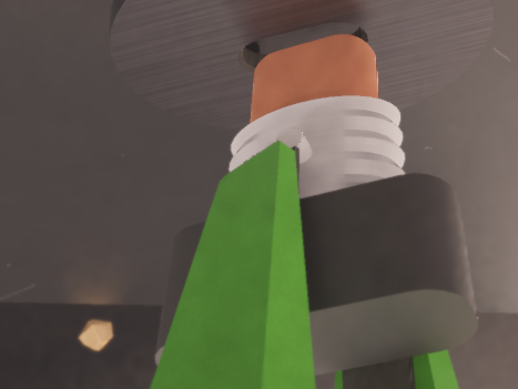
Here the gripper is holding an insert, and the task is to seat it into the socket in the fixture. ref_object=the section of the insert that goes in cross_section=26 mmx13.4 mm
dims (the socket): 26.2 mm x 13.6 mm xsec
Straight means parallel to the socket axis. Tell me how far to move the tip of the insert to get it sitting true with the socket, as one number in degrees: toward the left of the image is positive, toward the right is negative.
5°
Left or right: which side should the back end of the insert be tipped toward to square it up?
Right
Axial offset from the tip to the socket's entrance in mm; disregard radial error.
4 mm
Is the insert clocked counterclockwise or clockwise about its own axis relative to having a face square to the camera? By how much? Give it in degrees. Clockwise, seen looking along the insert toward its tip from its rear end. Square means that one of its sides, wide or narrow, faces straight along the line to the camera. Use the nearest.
Counterclockwise, 21°
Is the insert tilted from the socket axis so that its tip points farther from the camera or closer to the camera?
Farther
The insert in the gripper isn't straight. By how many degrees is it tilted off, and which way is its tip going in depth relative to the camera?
20°, tip away from the camera
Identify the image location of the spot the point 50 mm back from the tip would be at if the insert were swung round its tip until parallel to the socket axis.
x=342, y=304
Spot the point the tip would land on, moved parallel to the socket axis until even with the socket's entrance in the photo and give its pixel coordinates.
x=312, y=47
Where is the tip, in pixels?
x=314, y=66
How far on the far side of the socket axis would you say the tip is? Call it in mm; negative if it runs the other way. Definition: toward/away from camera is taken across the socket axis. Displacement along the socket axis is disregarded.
-1
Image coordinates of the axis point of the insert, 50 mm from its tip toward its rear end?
x=314, y=266
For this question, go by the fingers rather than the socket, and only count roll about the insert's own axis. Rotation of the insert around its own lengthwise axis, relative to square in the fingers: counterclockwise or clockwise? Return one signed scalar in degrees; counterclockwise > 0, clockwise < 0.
-23
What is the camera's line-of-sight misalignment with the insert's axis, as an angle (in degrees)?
41°
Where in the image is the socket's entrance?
x=302, y=50
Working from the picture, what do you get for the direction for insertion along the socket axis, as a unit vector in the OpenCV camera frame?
[-0.13, -0.92, 0.36]
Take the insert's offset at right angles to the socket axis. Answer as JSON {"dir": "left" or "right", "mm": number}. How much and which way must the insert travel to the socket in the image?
{"dir": "left", "mm": 2}
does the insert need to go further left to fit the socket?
yes
